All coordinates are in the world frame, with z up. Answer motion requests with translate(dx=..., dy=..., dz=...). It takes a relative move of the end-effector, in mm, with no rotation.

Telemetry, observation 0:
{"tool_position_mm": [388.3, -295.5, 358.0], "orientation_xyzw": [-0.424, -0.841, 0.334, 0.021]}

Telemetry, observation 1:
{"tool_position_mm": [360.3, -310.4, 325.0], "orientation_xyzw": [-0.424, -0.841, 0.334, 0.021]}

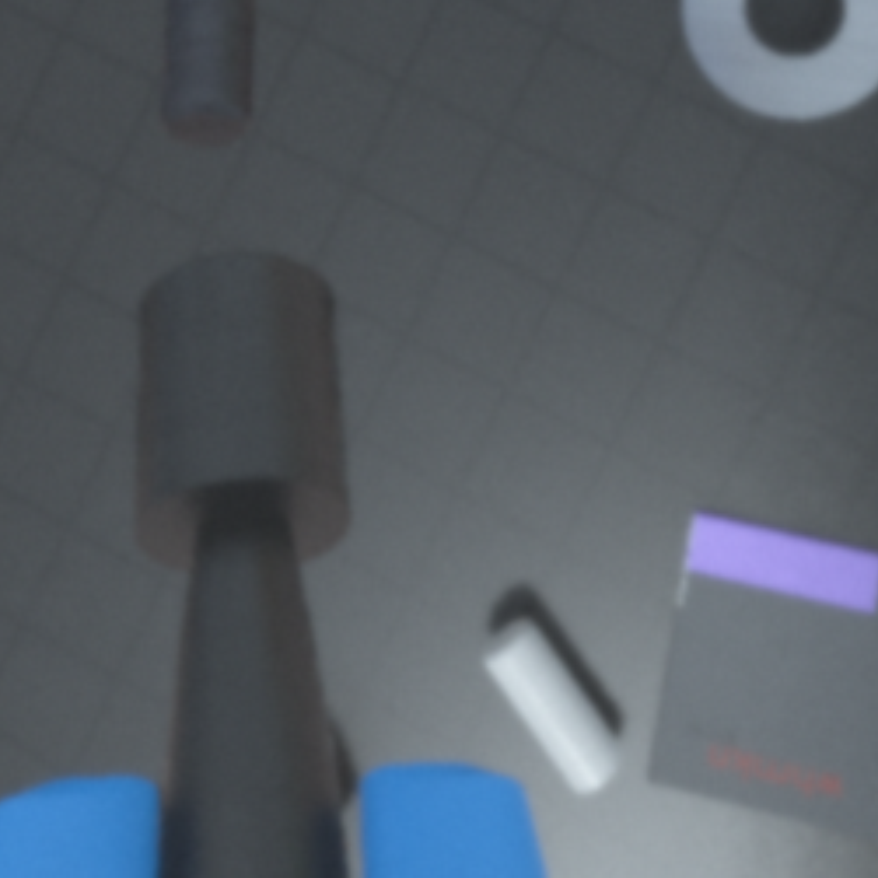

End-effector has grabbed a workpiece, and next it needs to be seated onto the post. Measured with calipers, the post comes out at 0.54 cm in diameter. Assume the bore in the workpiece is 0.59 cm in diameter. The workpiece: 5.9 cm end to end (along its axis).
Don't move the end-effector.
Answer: translate(dx=0.0, dy=0.0, dz=0.0)

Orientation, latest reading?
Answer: [-0.424, -0.841, 0.334, 0.021]
